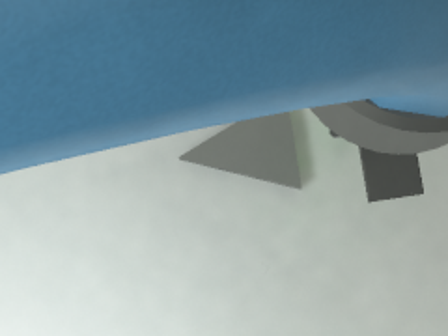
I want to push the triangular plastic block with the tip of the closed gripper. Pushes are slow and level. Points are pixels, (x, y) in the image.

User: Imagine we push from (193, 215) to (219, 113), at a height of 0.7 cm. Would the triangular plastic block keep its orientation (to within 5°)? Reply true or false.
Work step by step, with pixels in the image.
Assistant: In the image, it goes mostly up.
The center of mass is at (255, 147).
The push's line passes left of the center of mass.
Pushing up, left of the center of mass, turns it clockwise.
Answer: false
